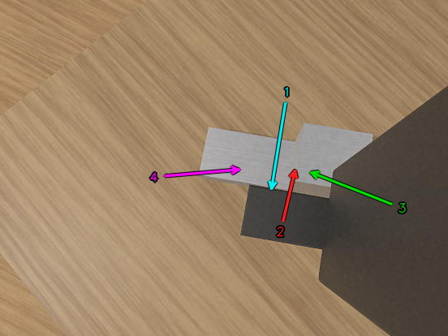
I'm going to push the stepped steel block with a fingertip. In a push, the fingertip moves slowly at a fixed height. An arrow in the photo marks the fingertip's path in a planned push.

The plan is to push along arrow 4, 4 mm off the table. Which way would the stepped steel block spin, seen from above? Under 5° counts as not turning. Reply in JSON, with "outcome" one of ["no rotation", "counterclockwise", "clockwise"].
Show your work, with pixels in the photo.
The push goes from (165, 175) to (238, 169).
In the photo, it goes mostly right.
The center of mass is at (297, 165). Projected to the push's height, it's at (293, 169).
The push's line passes through the center of mass.
Pushing right, through the center of mass, slides it with almost no turn.
Answer: {"outcome": "no rotation"}
